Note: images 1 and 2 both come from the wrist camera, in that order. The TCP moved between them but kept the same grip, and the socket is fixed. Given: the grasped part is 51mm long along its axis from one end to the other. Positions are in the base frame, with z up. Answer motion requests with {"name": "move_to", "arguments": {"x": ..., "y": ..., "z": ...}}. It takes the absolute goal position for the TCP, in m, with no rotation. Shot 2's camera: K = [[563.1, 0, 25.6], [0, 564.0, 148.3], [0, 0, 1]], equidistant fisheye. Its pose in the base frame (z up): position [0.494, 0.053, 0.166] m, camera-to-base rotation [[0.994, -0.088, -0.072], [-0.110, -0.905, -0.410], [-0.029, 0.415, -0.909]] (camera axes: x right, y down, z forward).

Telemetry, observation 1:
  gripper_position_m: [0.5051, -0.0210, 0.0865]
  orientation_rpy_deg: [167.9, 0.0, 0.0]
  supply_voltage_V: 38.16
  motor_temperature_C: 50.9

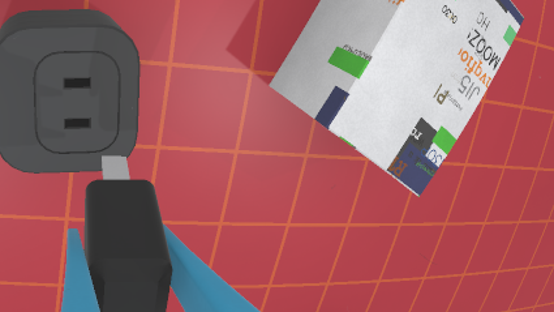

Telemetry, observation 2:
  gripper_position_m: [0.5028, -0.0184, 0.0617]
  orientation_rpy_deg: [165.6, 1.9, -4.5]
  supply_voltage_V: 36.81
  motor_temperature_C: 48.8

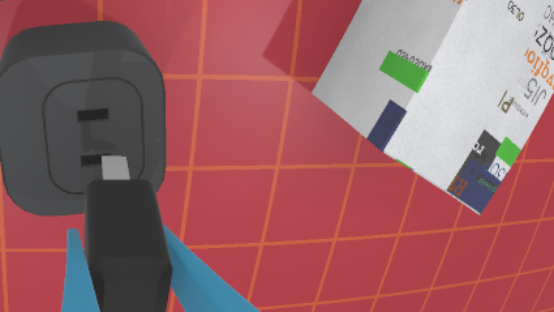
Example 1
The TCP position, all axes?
[0.5028, -0.0184, 0.0617]
